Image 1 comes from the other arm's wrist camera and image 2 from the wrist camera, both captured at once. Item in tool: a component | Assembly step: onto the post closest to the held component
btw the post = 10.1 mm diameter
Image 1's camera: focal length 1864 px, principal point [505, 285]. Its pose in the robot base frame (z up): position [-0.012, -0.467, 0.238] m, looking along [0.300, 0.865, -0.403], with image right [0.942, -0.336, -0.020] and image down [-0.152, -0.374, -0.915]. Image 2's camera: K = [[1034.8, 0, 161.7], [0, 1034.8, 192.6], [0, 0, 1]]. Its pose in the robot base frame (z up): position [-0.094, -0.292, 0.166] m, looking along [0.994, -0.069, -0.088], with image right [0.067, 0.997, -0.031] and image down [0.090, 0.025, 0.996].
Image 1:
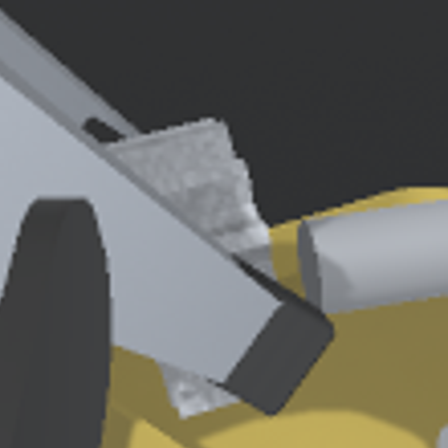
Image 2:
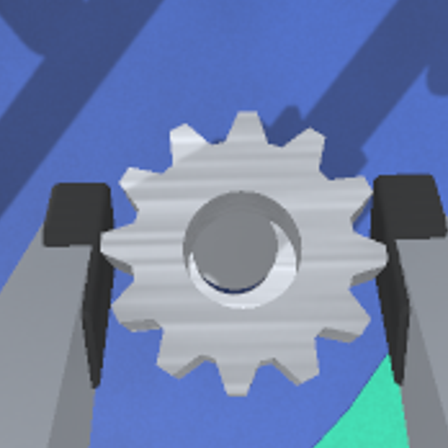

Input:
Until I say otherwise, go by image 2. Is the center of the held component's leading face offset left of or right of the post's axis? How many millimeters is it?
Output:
Right, 1 mm

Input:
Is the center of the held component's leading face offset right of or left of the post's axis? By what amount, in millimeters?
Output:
Right, 1 mm

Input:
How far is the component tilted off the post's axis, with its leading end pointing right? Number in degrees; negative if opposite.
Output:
0.7

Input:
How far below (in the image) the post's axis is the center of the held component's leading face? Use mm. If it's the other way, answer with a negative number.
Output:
2

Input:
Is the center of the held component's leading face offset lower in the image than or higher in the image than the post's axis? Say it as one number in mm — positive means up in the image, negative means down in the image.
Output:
-2

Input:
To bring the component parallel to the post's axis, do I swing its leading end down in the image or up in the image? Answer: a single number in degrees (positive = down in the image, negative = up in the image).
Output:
-7.0
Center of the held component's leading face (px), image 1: [251, 252]
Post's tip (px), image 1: [309, 268]
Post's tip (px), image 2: [234, 246]
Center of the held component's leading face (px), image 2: [242, 265]
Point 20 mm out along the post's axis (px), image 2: [235, 238]
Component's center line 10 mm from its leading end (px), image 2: [242, 251]
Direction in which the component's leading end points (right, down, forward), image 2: [0.08, 0.21, 0.97]
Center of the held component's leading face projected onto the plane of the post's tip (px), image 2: [242, 266]
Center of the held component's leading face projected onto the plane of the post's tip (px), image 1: [305, 244]

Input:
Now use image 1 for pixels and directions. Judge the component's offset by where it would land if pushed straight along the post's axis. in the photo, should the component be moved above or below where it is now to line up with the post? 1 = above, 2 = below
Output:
2

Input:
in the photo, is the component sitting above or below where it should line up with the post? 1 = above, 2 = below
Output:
1
